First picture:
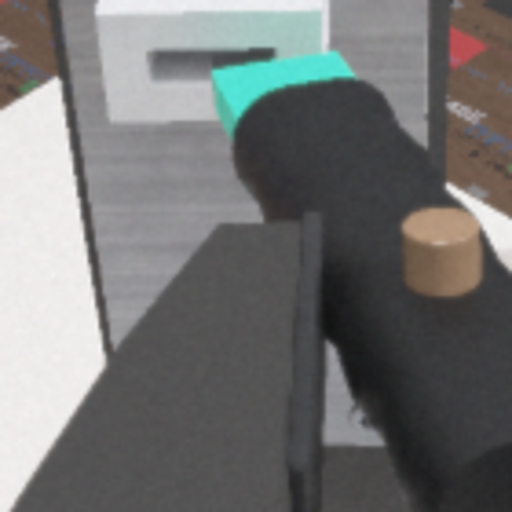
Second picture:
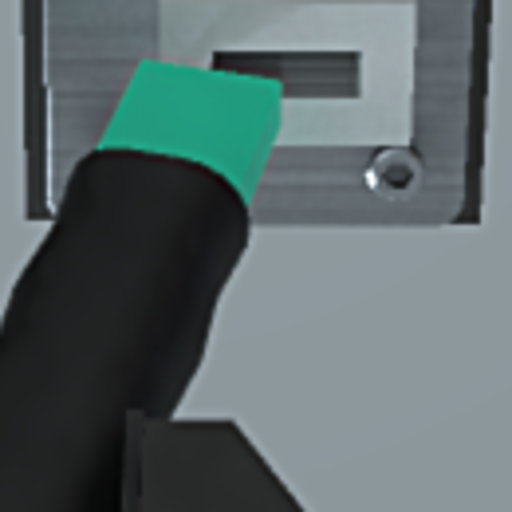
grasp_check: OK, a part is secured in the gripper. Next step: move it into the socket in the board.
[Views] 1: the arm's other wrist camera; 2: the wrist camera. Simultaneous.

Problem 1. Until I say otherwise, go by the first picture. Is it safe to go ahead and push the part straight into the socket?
No. Tilt the part's tail end 14 degrees left and 16 degrees to the far side, pivoting on its tip. Shift the part 5.2 mm left and 0.9 mm to the far side. Then push it straight in.
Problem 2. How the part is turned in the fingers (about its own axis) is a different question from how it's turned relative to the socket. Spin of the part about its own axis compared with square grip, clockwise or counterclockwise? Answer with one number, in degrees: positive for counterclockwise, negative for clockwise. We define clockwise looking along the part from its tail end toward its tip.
2
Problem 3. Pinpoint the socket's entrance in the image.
(211, 67)
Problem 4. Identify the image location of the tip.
(274, 79)
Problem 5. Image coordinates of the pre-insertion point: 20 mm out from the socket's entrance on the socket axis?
(190, 224)
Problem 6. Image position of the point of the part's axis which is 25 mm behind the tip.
(356, 207)
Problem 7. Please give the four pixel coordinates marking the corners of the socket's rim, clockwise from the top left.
(145, 50), (275, 48), (277, 84), (149, 86)
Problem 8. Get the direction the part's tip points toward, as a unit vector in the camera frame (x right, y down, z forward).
[-0.29, -0.62, 0.73]
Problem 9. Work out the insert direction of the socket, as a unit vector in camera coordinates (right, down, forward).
[0.00, -0.81, 0.59]
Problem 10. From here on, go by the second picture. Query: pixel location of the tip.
(212, 88)
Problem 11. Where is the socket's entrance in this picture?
(286, 75)
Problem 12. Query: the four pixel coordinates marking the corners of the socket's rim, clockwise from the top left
(211, 50), (361, 51), (359, 99), (211, 98)
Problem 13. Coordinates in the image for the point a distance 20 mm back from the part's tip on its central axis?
(126, 280)
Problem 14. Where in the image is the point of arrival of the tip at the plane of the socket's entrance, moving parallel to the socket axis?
(212, 76)
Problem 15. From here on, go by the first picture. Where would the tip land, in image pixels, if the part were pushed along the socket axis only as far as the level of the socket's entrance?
(275, 65)
